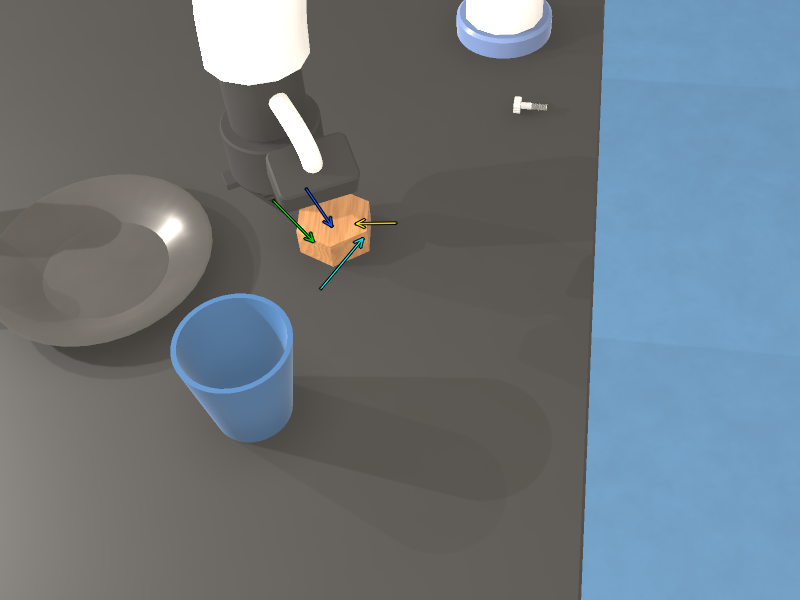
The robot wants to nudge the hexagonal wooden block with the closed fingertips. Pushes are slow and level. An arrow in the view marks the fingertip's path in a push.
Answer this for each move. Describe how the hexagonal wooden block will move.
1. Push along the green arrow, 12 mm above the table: It slides, and turns counterclockwise by about 30° (seen from above).
